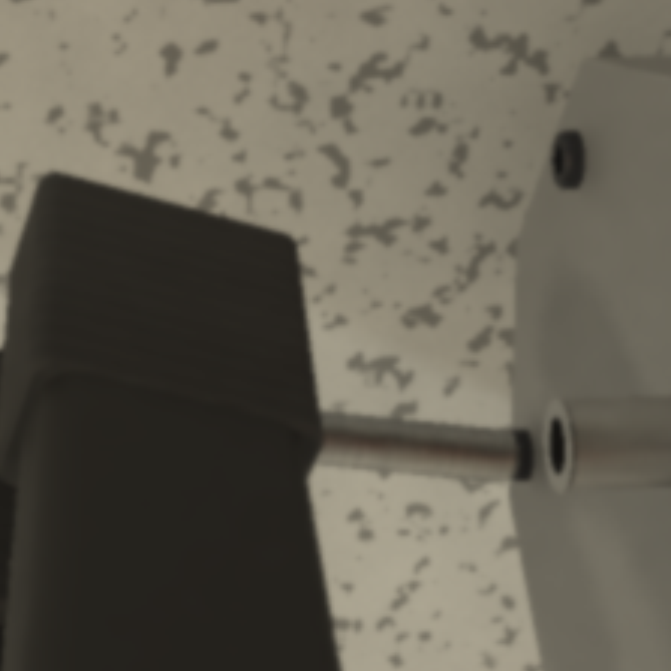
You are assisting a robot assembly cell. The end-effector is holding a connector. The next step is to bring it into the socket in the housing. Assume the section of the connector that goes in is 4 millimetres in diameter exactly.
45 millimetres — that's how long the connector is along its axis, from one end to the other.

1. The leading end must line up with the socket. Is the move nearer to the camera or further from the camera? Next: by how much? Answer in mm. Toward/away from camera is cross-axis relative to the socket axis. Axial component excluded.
0.1 mm further
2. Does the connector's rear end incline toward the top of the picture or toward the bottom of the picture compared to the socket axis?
up
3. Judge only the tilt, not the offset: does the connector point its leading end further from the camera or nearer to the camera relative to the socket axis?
further
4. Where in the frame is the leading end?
(512, 457)
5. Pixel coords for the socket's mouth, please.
(557, 445)
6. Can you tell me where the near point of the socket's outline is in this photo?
(566, 445)
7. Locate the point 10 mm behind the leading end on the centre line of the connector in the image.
(383, 444)
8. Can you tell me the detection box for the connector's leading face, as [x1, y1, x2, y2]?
[505, 438, 520, 476]
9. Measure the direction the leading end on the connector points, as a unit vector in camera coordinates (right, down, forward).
[0.98, 0.10, 0.18]
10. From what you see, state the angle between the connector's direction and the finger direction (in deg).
85
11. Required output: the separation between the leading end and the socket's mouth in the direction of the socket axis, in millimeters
3.5
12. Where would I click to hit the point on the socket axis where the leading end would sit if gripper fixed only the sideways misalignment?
(512, 447)
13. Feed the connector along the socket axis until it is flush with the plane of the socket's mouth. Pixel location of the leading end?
(558, 455)
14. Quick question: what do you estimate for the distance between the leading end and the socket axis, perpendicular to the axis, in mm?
0.7
